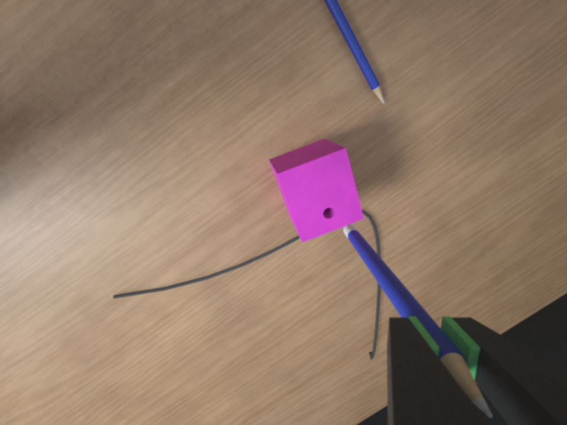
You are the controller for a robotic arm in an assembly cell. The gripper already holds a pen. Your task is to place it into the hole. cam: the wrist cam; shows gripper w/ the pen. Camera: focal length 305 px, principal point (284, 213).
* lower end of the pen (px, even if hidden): (348, 229)
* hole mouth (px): (328, 213)
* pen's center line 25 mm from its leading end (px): (357, 241)
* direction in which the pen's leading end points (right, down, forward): [0.00, -0.22, 0.98]
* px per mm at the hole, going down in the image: 1.3
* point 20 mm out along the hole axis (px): (337, 223)
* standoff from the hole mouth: 31.1 mm
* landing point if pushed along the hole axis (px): (334, 212)
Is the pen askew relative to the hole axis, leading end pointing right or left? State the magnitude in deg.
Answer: 9° right
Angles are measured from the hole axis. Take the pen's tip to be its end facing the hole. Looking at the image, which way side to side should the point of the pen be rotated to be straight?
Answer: Left
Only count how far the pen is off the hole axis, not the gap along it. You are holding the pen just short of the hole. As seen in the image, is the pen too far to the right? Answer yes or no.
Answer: Yes
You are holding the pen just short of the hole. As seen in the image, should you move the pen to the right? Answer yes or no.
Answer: No
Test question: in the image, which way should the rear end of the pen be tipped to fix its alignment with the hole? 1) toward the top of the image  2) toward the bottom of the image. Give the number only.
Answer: 2
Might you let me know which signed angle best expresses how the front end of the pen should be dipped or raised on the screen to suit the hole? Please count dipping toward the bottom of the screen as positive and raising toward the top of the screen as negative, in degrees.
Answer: -8°
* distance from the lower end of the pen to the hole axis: 4.1 mm
